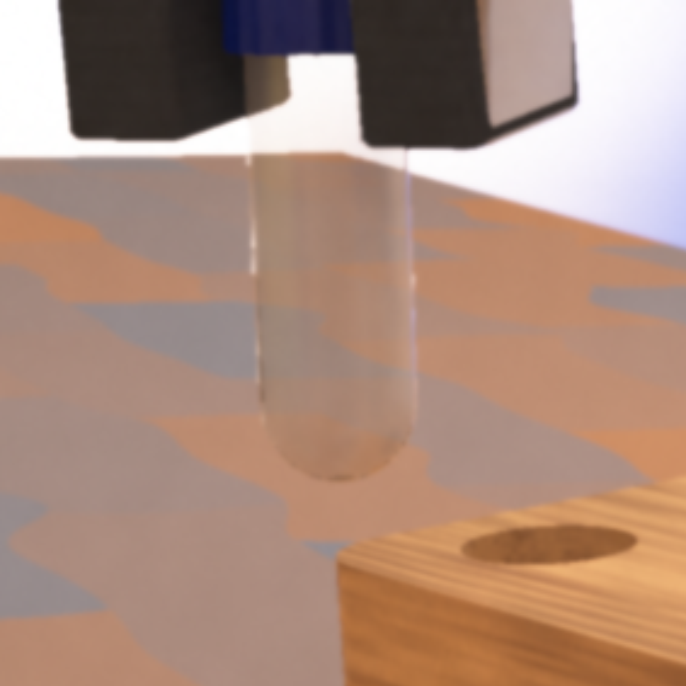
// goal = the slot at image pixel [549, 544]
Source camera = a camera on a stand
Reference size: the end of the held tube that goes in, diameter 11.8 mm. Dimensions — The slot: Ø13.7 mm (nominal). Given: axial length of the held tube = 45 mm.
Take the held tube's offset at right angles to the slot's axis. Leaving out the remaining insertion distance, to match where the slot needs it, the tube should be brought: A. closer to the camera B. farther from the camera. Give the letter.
B
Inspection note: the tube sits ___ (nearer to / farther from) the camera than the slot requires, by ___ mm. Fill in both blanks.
Nearer to, 2.3 mm
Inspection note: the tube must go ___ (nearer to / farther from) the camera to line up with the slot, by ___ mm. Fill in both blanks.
Farther from, 2.3 mm
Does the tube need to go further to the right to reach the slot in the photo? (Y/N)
Y
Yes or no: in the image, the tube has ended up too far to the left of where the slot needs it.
Yes
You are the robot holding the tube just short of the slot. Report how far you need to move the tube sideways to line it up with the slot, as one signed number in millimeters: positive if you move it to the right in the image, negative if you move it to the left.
+15.5 mm
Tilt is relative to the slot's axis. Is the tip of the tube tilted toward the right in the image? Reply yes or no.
no
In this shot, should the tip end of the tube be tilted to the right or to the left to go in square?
It should be tilted to the right.
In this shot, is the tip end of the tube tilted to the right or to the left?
It's tilted to the left.
